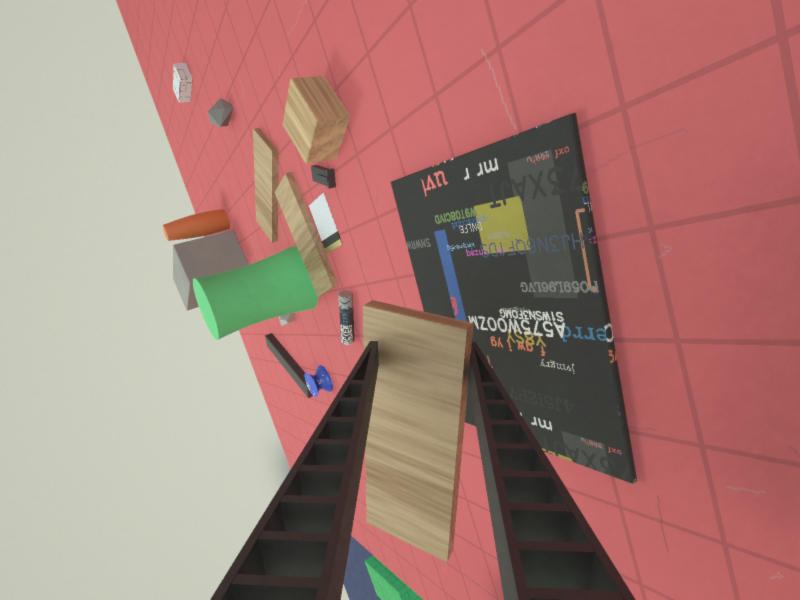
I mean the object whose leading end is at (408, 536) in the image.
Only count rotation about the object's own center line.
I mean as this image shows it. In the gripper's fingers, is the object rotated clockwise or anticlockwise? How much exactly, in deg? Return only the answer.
26.1° clockwise
